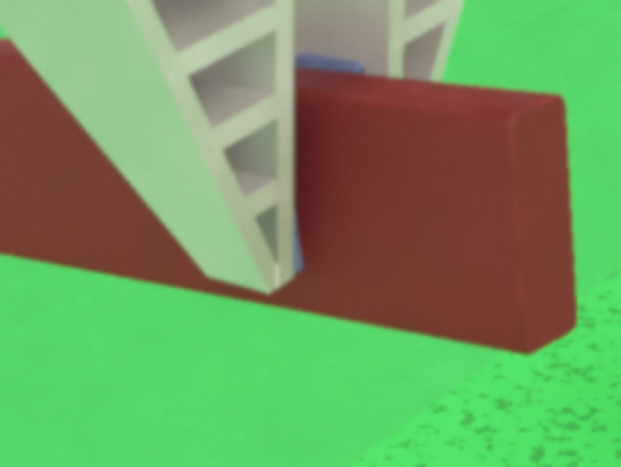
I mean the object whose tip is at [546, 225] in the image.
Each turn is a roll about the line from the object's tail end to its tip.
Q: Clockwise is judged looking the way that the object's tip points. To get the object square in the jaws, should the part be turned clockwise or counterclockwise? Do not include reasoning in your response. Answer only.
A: Clockwise
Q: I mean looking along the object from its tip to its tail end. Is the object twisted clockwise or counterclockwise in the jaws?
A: Clockwise
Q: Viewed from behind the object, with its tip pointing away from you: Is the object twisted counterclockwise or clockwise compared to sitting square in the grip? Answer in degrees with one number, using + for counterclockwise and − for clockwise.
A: 9
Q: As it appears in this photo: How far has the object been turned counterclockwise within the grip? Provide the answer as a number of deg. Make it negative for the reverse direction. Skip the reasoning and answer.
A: -9
